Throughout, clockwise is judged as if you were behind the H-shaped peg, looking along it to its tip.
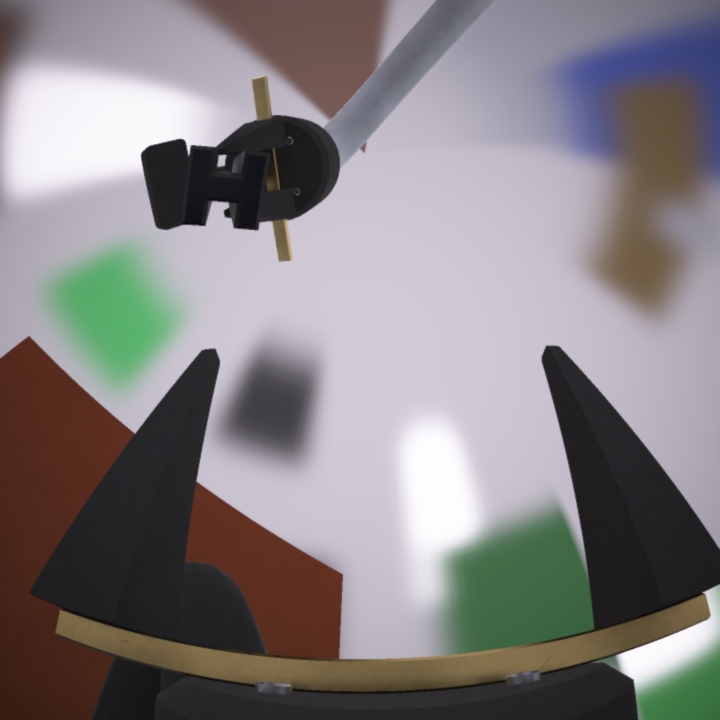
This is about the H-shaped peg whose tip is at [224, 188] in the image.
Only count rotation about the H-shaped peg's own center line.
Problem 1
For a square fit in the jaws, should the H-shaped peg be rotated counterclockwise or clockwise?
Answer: Clockwise

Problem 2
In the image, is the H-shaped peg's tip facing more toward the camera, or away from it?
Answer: Toward

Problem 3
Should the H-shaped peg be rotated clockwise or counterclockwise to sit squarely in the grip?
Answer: Clockwise
